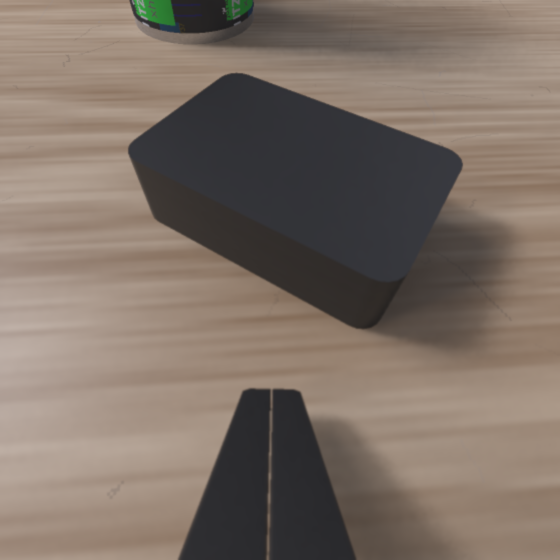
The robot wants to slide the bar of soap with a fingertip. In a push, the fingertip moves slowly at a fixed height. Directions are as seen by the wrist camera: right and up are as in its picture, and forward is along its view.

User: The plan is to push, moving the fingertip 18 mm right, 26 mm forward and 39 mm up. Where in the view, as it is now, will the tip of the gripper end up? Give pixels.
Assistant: [334, 233]

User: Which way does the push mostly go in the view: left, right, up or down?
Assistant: up

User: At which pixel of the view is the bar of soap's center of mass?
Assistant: [293, 186]

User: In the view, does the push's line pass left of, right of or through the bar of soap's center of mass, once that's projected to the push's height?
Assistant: Right of it

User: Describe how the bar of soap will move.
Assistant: It slides, and turns counterclockwise by about 20° (seen from above).
